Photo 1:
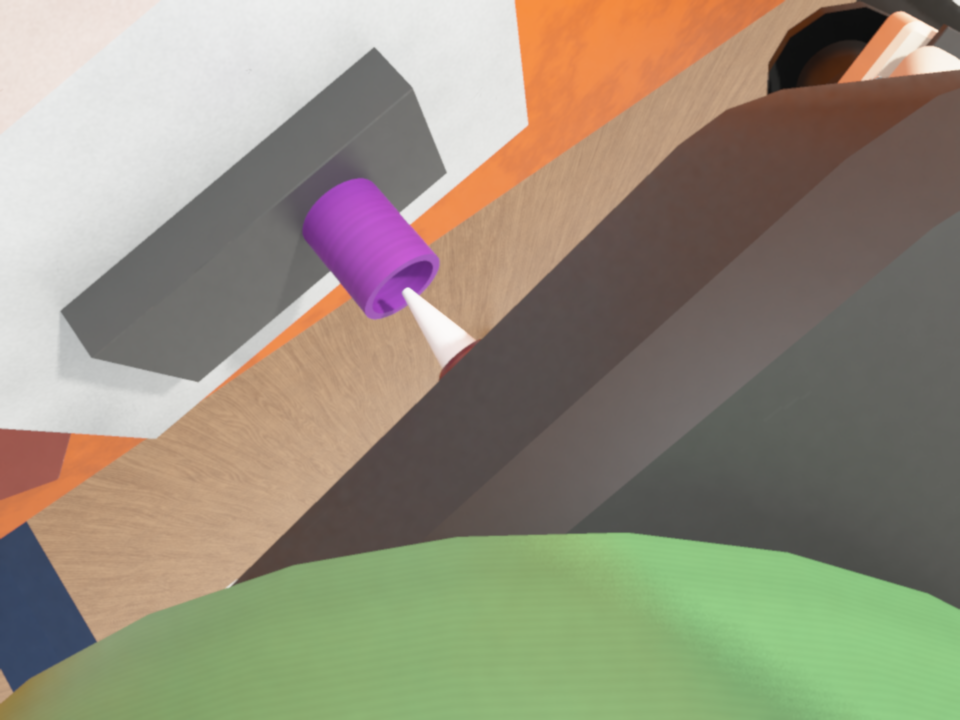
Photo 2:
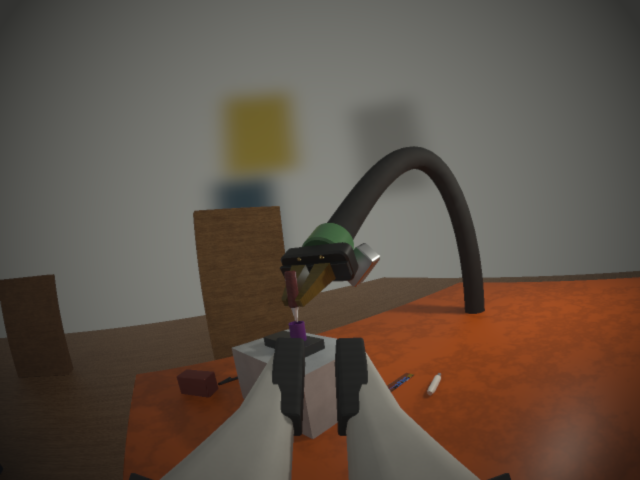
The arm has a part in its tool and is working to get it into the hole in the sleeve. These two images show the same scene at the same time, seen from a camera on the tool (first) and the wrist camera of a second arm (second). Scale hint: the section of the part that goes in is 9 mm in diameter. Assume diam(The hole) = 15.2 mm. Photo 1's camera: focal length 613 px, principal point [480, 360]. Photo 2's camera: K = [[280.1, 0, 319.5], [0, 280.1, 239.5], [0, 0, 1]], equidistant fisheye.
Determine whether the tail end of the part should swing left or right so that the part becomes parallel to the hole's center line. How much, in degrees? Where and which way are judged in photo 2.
0°

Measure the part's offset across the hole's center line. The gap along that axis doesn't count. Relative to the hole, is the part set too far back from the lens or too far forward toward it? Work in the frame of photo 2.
Too far back from the lens, 1 mm.

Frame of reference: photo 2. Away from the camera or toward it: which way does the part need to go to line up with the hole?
toward
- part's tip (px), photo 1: [405, 291]
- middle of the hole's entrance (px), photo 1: [403, 287]
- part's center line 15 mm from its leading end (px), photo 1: [451, 346]
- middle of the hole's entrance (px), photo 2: [296, 322]
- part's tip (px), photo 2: [296, 321]
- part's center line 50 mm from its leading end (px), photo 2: [291, 280]
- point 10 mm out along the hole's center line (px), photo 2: [295, 314]
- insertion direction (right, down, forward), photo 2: [0.12, 0.99, -0.03]
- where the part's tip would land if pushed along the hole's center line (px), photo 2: [296, 322]
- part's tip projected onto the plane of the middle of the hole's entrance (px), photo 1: [401, 286]
